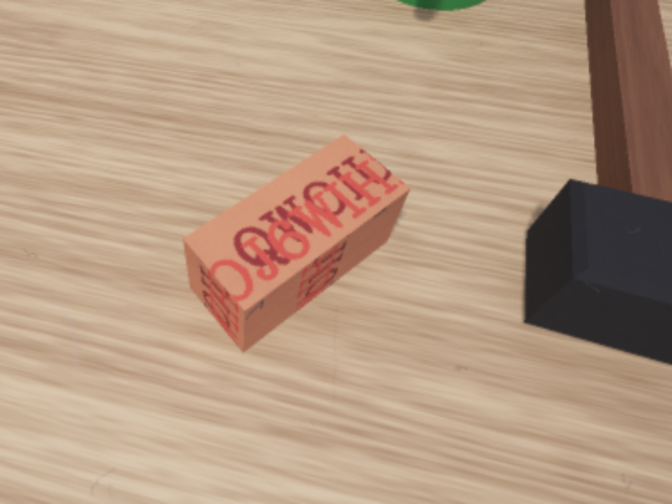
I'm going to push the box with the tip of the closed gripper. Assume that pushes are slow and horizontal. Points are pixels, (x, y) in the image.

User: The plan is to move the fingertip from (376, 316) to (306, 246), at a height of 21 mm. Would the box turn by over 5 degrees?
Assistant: No.
